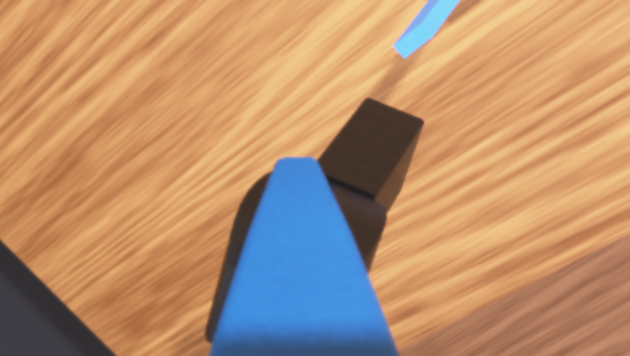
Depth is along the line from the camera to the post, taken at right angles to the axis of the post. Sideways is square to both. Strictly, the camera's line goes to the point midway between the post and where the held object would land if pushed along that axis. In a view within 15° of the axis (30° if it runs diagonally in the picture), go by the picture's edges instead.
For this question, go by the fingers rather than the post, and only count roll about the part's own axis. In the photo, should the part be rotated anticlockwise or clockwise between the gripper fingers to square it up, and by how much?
It should be rotated 15° anticlockwise between the fingers.
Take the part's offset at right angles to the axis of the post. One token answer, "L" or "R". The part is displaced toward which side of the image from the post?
R
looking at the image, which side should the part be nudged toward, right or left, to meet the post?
left
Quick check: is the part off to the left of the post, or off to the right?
It's off to the right.
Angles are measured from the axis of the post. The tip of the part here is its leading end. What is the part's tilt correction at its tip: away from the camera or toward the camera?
The tip needs 10° toward the camera.
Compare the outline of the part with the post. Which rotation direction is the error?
Counterclockwise
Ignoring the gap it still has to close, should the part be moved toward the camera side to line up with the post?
Yes
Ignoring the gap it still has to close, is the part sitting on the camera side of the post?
No
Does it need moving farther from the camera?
No.
